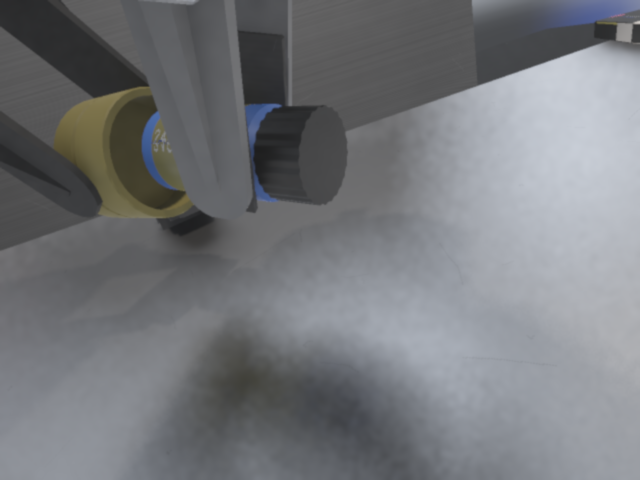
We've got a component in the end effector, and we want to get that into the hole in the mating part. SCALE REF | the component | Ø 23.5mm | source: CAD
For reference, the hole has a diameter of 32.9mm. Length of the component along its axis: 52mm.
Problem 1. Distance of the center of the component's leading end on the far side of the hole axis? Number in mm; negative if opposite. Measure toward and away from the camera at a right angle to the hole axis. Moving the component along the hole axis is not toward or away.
2
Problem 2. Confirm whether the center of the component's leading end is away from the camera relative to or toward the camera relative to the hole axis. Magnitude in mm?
away, 2 mm
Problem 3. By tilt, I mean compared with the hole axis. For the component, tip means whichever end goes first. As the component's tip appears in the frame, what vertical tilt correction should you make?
Tip tilted down
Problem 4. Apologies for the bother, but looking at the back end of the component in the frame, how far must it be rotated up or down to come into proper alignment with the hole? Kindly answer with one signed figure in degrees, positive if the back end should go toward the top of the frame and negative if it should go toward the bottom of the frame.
+7°
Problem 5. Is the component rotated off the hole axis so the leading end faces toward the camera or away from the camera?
away
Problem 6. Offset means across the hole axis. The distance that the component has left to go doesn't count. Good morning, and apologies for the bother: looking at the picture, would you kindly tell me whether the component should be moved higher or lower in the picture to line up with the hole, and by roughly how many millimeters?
Lower, by 1 mm
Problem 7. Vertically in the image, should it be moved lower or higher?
Lower
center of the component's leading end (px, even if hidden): (173, 149)
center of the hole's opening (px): (162, 154)
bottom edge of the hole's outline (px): (174, 208)
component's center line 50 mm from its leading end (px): (319, 156)
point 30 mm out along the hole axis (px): (241, 144)
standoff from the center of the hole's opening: 3 mm
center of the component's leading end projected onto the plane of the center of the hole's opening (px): (167, 149)
